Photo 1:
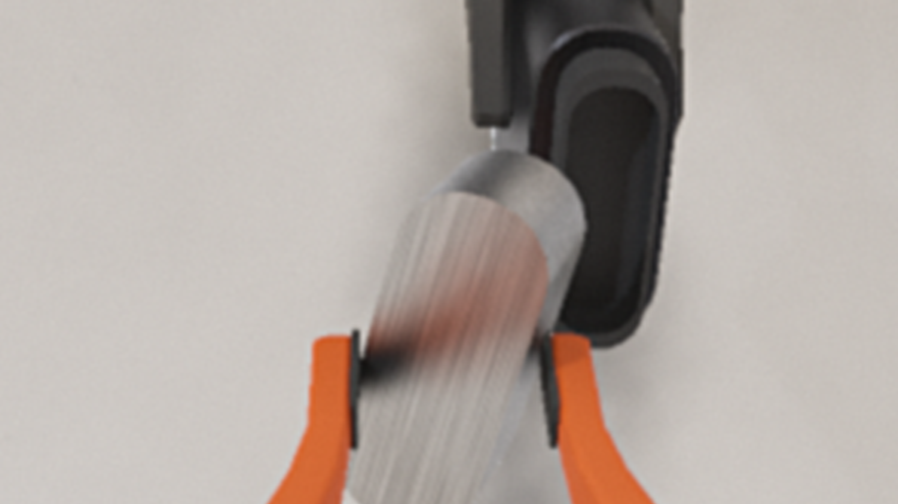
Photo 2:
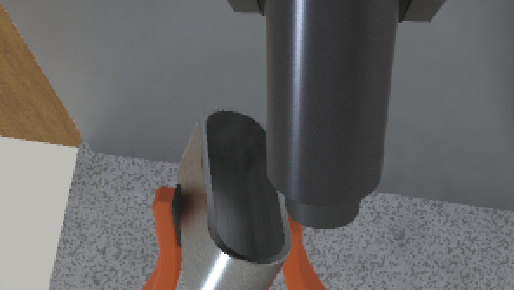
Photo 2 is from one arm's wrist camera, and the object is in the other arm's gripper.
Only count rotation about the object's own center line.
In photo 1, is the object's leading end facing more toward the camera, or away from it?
Away

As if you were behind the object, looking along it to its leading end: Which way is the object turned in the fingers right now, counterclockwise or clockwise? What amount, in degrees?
15° clockwise

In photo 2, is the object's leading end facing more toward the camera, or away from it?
Toward

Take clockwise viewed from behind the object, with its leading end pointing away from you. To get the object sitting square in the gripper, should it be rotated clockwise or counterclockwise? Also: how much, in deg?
15° counterclockwise
